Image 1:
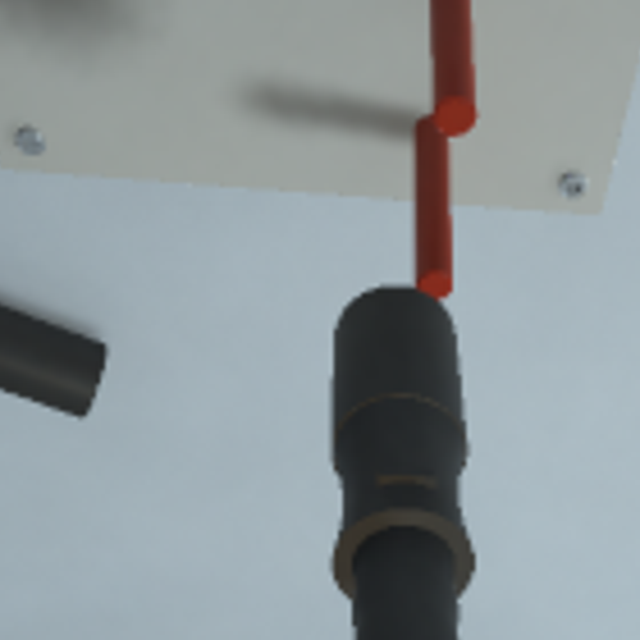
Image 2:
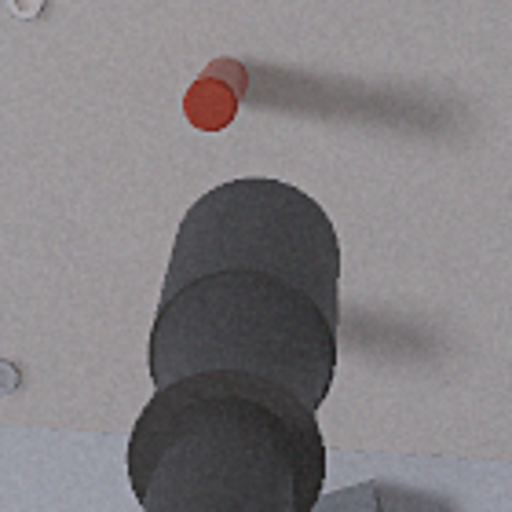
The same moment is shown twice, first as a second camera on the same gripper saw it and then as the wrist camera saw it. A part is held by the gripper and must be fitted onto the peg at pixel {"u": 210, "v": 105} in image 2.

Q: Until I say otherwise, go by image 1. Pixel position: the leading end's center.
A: x=395, y=340
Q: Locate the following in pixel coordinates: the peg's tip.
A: x=434, y=288
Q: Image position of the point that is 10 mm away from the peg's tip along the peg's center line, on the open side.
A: x=435, y=342
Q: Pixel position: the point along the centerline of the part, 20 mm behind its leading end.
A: x=399, y=444
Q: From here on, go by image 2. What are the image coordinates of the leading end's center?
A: x=256, y=255
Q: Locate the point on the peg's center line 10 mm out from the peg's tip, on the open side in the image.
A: x=204, y=114
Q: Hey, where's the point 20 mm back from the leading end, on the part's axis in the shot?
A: x=242, y=350
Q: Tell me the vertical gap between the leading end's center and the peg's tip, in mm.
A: 21 mm
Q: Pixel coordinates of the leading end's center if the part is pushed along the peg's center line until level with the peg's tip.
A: x=262, y=220
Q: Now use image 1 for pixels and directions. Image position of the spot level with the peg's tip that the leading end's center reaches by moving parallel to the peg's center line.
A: x=395, y=217
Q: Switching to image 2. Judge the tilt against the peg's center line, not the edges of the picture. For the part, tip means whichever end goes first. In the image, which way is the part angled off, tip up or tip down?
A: Tip up
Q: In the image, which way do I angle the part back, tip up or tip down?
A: Tip down
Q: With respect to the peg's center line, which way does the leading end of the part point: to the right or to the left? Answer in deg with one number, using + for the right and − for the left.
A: 1
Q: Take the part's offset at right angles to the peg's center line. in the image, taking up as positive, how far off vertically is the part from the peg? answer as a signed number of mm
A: -11 mm
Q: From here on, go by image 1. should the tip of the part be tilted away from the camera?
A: no
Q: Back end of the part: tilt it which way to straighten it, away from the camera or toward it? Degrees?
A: Away from the camera, 12°
